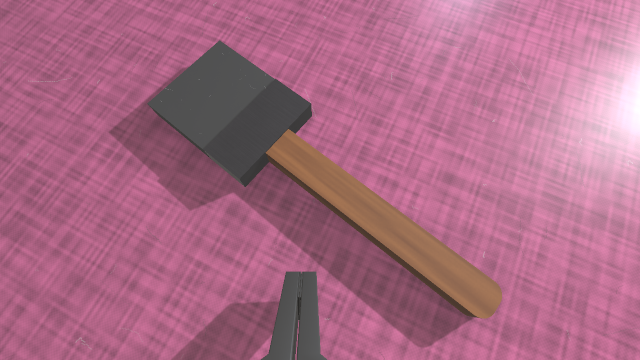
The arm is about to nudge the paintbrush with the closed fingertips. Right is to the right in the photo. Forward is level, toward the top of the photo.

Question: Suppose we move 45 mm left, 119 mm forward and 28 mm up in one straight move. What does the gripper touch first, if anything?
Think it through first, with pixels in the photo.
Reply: Path of the gripper's tip: (301, 282) to (212, 34)
Height above the table: 8 mm to 36 mm
Nothing is in the way.
Answer: Nothing

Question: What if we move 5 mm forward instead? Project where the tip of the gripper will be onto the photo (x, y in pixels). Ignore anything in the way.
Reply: (301, 271)

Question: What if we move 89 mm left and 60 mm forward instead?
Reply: (134, 163)

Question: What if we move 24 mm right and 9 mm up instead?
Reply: (356, 282)

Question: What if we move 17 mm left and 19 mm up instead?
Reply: (257, 281)
